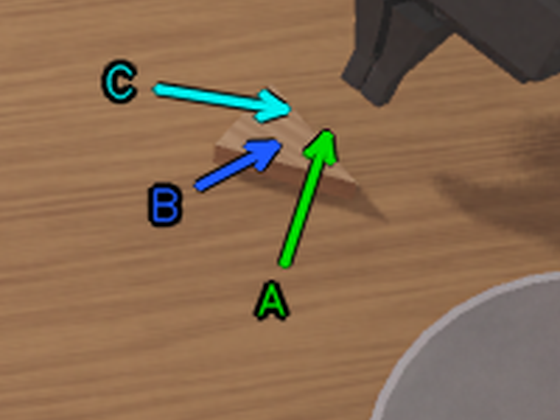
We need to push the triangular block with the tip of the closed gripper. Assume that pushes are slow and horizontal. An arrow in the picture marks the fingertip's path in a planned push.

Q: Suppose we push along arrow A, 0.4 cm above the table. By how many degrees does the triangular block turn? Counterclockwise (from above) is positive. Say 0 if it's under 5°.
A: 64
